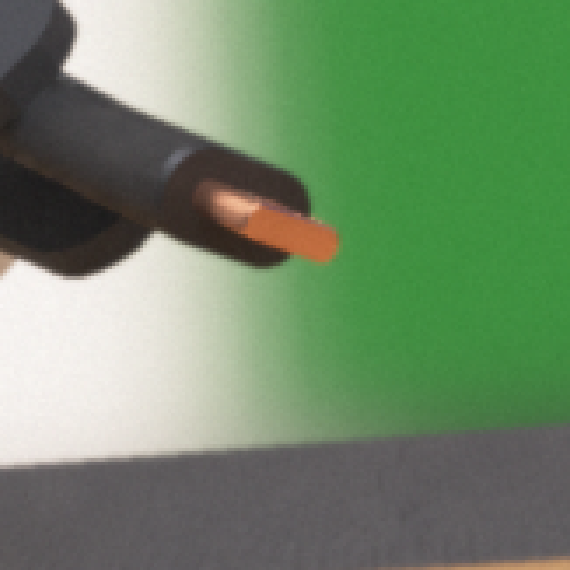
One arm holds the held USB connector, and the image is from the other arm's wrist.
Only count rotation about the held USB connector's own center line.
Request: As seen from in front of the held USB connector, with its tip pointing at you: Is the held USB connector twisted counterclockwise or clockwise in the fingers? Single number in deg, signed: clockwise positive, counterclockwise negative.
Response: -26.0
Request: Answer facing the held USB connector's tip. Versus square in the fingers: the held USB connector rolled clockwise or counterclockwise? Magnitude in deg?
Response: counterclockwise, 26.0 degrees
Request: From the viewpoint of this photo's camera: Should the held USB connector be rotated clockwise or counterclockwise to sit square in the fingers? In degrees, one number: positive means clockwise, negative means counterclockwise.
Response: 26.0
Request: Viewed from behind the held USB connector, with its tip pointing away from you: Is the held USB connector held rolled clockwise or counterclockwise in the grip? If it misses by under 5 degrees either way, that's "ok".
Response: clockwise
